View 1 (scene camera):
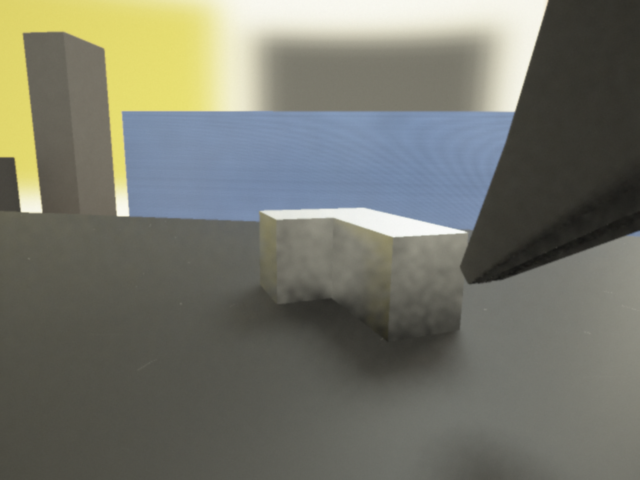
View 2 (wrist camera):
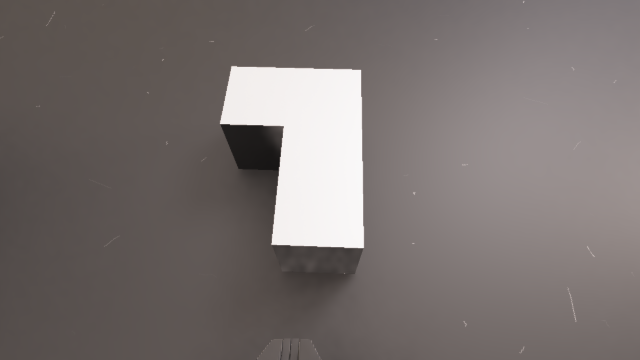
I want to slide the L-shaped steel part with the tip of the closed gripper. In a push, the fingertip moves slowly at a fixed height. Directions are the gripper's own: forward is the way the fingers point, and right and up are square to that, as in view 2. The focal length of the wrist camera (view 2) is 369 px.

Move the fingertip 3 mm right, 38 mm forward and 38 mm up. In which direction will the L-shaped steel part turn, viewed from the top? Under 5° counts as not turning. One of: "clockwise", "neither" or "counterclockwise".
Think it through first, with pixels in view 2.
The push goes from [291, 344] to [304, 181].
In view 2, it goes mostly up.
The center of mass is at [306, 157]. Projected to the push's height, it's at [305, 140].
The push's line passes through the center of mass.
Pushing up, through the center of mass, slides it with almost no turn.
Answer: neither

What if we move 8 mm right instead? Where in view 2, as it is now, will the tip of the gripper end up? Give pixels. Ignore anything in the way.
[319, 344]

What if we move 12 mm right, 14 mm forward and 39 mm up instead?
[332, 200]
